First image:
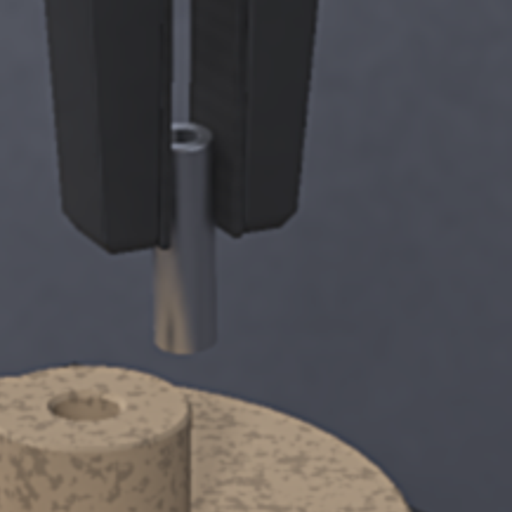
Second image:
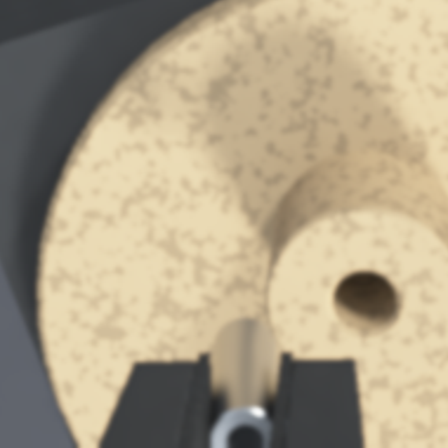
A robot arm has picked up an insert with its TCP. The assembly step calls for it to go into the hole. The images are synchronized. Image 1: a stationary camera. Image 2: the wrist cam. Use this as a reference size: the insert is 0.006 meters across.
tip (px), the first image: (186,338)
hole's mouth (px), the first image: (86,405)
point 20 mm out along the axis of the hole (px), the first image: (86,200)
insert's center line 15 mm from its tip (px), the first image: (182,195)
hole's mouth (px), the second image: (364,302)
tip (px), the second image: (244,347)
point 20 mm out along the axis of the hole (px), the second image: (360,405)
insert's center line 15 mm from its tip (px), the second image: (244,413)
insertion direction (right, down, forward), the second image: [0.03, -0.21, 0.98]
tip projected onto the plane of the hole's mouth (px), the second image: (247,329)
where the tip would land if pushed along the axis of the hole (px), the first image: (185,375)
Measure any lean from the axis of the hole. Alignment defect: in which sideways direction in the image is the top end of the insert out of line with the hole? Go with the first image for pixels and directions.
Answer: Left
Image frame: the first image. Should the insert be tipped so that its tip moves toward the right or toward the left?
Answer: Its tip should move toward the left.
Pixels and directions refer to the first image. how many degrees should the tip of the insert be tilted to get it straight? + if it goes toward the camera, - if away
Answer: +6.5°
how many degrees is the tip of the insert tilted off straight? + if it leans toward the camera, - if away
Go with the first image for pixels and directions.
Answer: -6.5°
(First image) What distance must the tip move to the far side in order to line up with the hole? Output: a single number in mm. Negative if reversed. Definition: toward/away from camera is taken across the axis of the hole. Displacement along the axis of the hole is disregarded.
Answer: -7.3
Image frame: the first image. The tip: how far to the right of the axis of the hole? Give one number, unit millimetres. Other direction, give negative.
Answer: 9.2
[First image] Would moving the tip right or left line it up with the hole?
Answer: left
